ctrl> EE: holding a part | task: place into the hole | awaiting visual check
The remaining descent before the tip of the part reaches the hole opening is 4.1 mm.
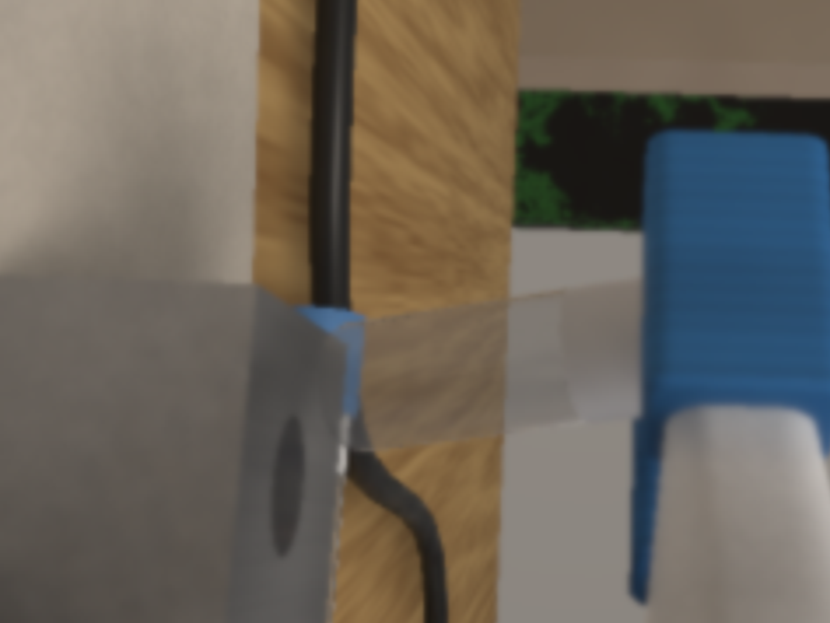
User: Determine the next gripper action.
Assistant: Swing the part's tail end 9° down in the image and 16° farther from the camera, pivoting on its tip. Shift the part 7 mm down in the image and 2 mm farther from the camera. Then guide it straight in.
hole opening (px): (288, 485)
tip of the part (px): (344, 388)
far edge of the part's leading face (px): (369, 389)
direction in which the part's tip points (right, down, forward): [-0.95, 0.17, 0.25]
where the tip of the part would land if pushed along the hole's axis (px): (291, 386)
